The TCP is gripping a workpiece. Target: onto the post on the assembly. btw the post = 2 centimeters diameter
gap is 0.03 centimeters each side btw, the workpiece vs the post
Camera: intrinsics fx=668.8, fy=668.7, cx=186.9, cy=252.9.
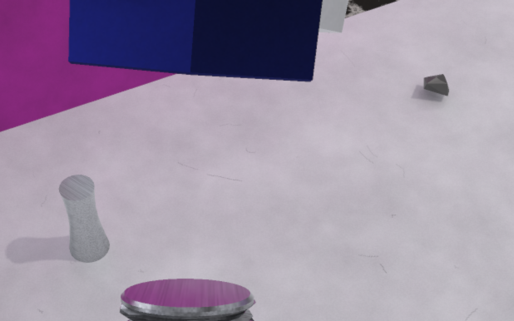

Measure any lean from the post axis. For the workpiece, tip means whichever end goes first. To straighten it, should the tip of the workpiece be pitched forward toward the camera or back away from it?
The tip should be pitched forward toward the camera.
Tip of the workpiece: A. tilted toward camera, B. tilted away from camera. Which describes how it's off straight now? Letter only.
B
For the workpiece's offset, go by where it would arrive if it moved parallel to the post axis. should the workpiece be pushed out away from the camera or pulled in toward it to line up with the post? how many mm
pulled in toward the camera, 5.4 mm
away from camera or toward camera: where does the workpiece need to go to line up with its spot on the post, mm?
toward camera, 5.4 mm
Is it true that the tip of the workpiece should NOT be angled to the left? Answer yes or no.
yes
